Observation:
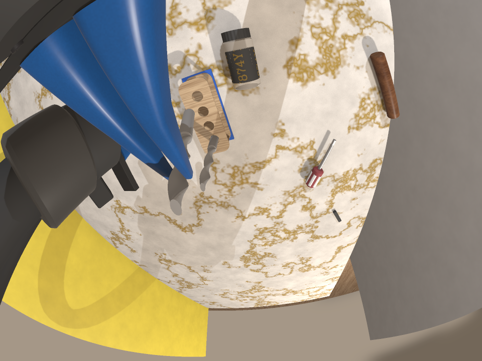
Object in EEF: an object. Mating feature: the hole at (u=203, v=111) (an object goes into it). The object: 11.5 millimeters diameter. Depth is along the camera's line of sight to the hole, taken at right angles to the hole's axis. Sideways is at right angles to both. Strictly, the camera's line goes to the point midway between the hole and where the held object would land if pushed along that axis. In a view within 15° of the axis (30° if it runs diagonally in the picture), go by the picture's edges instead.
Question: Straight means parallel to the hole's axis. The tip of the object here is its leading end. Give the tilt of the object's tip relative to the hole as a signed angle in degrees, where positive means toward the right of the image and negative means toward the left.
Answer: -8°

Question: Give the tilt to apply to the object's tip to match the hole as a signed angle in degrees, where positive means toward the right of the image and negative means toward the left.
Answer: +8°

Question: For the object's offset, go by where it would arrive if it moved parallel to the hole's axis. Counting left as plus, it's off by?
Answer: 13 mm

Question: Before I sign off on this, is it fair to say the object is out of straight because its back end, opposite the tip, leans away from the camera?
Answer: No

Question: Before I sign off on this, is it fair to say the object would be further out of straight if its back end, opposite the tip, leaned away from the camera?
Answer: No

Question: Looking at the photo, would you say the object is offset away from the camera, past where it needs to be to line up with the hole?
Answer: No

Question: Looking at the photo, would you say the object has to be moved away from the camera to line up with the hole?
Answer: Yes

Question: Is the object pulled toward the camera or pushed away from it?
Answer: pulled
